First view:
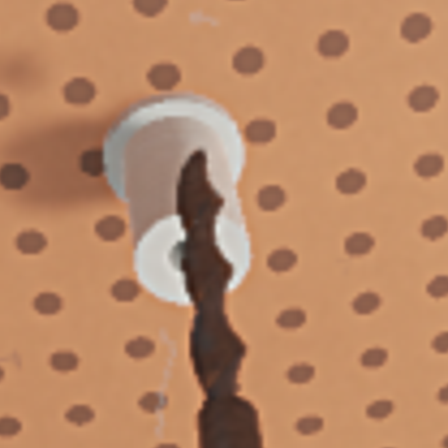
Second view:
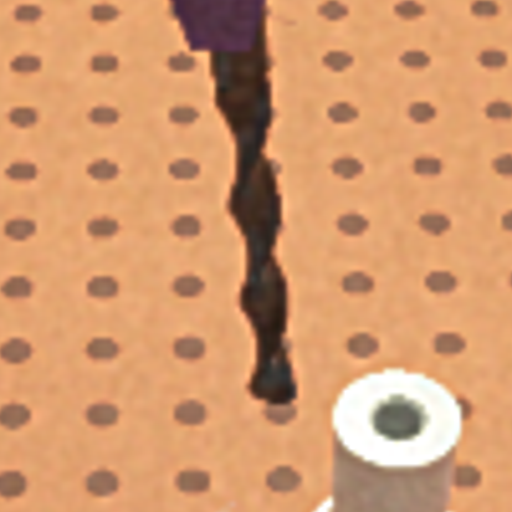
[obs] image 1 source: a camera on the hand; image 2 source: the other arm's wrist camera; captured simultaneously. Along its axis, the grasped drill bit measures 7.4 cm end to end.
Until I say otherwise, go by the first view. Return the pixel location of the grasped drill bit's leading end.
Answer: [196, 168]
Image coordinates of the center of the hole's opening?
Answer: [193, 258]
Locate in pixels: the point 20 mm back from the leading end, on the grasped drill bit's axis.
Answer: [209, 275]
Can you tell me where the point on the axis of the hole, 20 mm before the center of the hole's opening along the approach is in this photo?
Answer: [217, 381]
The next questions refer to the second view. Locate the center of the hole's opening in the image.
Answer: [398, 418]
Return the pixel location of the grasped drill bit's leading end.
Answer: [272, 394]
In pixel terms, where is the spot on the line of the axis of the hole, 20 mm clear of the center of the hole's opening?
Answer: [413, 269]
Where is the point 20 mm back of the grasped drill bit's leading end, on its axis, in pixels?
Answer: [258, 251]
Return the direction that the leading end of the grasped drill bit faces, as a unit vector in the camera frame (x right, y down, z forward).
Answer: [0.07, 0.50, 0.86]
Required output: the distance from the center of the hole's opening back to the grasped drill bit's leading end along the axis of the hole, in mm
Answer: 1.3
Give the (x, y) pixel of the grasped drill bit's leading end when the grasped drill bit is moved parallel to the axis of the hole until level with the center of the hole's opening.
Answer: [272, 403]
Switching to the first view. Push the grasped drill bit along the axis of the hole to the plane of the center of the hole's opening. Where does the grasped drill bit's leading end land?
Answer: [195, 161]
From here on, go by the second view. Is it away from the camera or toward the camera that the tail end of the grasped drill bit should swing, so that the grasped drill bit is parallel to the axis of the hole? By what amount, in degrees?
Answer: 3° away
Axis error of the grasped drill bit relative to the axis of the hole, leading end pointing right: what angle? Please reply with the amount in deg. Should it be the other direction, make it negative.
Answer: 5
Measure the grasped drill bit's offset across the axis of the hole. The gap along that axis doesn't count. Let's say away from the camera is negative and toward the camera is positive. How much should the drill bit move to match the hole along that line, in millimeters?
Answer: +0.9 mm
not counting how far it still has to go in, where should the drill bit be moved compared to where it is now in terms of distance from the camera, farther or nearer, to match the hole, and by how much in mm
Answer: nearer, 0.9 mm
